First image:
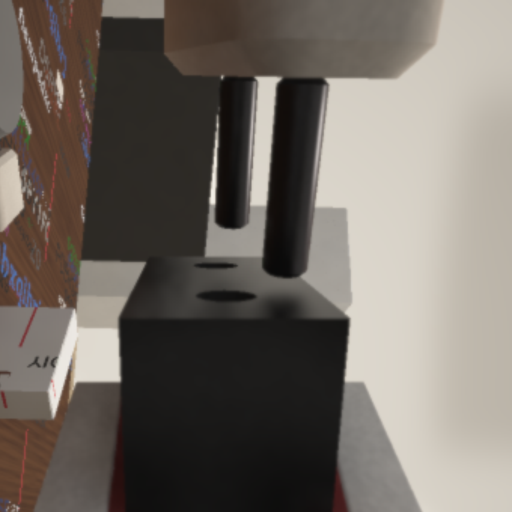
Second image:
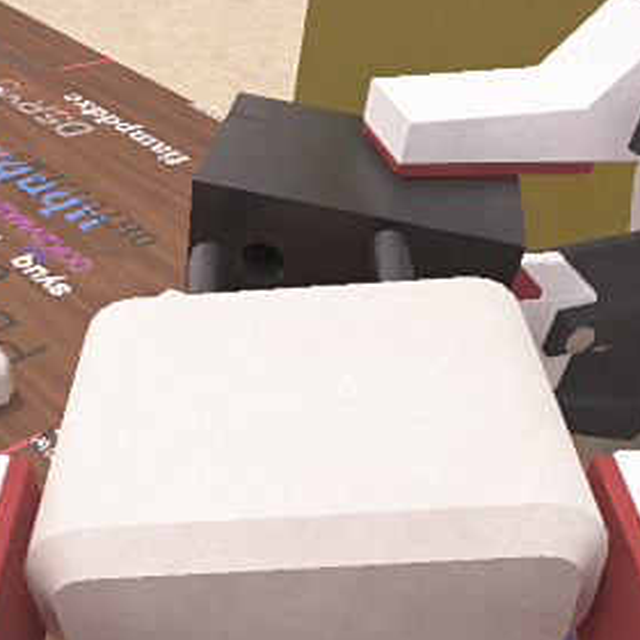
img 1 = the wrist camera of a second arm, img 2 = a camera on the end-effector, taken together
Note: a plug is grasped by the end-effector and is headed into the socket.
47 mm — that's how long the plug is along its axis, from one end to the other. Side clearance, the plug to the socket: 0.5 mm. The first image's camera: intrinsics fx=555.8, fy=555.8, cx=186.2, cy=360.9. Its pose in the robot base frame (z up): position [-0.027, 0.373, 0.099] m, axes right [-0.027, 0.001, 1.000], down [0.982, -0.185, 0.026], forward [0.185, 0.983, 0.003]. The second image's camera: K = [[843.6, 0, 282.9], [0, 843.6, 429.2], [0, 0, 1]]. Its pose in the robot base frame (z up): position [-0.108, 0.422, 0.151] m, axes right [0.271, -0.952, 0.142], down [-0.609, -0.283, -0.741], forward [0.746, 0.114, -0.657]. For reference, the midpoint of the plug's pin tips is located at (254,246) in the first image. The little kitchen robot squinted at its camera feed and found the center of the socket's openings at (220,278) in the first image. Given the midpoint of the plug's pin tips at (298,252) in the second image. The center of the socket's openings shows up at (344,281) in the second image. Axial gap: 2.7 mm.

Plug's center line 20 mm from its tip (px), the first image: (268,40)
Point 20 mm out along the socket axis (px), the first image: (224,64)
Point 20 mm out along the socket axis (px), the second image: (322,392)
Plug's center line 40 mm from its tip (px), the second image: (312,538)
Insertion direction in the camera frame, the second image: [0.15, -0.66, 0.74]
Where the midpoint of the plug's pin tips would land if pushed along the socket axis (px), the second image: (301,239)
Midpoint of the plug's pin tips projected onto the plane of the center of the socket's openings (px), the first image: (253,270)
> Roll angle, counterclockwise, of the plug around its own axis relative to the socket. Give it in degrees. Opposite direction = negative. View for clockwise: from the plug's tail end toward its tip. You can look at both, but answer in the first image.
12
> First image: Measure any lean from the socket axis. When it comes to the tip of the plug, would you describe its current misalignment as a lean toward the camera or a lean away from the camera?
Away
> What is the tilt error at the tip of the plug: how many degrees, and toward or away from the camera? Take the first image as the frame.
9° away from the camera
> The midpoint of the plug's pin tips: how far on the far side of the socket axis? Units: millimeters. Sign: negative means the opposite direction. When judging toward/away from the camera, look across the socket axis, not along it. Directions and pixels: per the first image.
5.8
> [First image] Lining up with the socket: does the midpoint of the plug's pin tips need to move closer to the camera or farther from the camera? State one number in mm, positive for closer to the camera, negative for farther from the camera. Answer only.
5.8
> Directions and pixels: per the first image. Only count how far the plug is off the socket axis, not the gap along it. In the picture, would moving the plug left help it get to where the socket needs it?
Yes
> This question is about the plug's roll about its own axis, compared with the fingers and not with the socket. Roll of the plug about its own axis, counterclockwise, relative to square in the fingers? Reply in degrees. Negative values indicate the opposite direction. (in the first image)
5
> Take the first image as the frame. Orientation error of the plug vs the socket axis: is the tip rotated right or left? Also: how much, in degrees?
Left, 2°
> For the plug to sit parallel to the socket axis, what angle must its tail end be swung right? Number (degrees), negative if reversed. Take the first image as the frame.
-2
